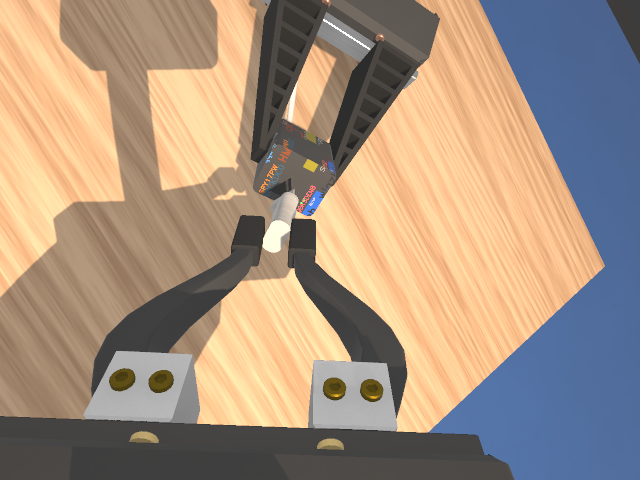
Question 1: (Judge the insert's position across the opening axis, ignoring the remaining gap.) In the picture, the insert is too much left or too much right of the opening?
Too much right
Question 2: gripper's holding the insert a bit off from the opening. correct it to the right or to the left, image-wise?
to the left
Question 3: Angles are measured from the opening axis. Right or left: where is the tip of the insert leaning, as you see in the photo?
right
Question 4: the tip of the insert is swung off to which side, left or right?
right
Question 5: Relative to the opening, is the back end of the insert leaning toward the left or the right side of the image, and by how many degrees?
Toward the left side, 7 degrees
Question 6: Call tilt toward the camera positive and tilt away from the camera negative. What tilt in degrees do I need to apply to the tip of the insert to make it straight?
+2°
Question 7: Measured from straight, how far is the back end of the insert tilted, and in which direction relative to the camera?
2°, toward the camera
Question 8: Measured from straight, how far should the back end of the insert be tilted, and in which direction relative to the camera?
2°, away from the camera
